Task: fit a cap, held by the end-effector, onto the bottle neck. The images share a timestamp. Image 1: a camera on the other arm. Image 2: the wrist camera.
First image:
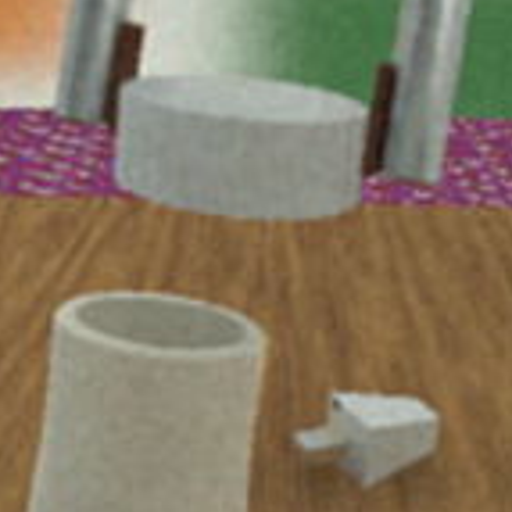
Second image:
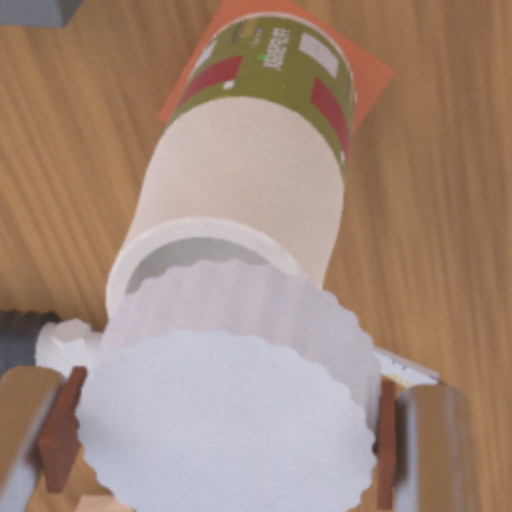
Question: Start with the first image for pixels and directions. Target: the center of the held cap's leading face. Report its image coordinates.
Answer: x=236, y=184
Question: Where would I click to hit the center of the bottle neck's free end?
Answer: x=161, y=321
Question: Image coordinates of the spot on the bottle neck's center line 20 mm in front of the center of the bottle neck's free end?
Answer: x=174, y=222
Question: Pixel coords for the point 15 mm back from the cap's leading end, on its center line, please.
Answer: x=244, y=109
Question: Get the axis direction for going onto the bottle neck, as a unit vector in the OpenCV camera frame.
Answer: [-0.13, 0.97, 0.21]
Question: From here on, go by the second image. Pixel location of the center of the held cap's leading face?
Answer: x=241, y=376
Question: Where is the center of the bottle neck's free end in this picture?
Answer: x=210, y=315
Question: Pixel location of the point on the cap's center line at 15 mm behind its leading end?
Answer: x=227, y=437
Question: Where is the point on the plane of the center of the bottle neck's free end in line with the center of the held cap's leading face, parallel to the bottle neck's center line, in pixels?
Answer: x=260, y=289
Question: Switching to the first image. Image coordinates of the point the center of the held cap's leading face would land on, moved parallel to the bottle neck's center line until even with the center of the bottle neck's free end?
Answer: x=217, y=322
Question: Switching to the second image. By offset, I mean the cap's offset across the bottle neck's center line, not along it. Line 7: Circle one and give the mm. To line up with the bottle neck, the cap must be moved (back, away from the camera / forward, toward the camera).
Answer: Back, away from the camera, 8.6 mm
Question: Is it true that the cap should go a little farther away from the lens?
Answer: Yes
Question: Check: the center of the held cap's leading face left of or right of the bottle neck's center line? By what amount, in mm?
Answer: Right, 8.1 mm
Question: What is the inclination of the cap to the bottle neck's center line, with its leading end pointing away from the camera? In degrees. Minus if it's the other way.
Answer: -5.3
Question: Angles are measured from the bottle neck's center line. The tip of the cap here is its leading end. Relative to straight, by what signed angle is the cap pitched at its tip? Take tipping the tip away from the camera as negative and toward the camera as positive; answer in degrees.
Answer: +5.3°
